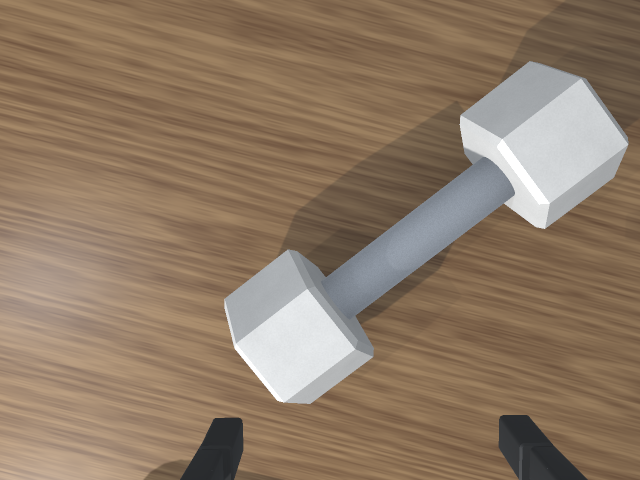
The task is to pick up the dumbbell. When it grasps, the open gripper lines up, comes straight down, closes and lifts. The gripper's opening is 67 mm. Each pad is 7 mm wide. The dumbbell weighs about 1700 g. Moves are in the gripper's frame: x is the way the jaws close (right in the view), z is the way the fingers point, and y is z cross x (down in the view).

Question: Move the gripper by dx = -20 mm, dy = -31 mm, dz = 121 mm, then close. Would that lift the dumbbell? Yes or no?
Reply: No

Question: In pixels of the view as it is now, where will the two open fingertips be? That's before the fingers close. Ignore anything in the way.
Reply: (239, 255) and (378, 252)
